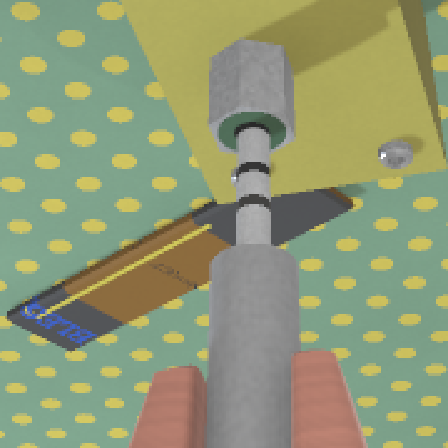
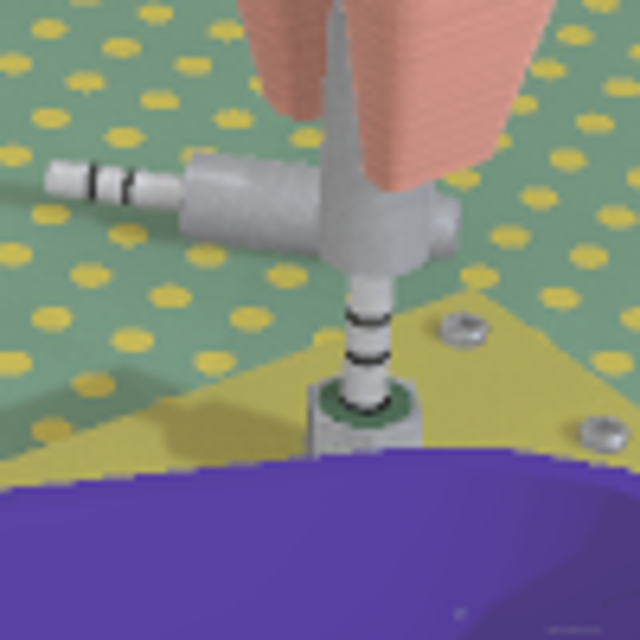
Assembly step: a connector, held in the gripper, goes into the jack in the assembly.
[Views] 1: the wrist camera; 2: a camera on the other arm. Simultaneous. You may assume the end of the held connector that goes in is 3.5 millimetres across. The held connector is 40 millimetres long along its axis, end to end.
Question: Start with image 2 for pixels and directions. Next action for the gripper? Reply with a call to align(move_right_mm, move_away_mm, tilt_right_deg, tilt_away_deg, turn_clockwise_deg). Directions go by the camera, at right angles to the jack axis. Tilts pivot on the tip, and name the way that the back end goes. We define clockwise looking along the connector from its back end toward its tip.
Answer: align(0.1, -0.1, 0, 0, 0)
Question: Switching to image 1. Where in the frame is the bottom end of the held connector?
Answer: (253, 133)
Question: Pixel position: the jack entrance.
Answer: (252, 132)
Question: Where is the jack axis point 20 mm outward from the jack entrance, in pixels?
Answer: (253, 332)
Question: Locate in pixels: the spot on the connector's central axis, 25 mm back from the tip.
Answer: (254, 393)
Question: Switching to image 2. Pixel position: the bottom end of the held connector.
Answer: (364, 398)
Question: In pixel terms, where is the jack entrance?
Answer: (365, 401)
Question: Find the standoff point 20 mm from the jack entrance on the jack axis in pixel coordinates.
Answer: (377, 182)
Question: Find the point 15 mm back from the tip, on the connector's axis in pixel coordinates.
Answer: (373, 236)
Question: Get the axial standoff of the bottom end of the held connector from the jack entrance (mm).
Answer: 0.2 mm
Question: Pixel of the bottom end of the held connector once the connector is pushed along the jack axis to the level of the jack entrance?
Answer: (364, 400)
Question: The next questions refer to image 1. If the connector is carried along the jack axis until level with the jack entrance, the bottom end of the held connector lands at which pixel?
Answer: (253, 132)
